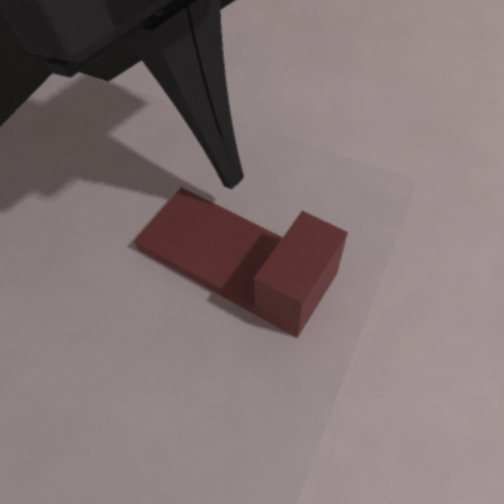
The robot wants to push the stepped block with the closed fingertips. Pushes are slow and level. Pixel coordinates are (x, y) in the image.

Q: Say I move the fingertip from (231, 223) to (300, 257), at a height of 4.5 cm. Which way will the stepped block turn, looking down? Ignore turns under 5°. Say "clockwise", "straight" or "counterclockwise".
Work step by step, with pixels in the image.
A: In the image, it goes mostly right.
The center of mass is at (262, 263). Projected to the push's height, it's at (261, 238).
The push's line passes through the center of mass.
Pushing right, through the center of mass, slides it with almost no turn.
Answer: straight
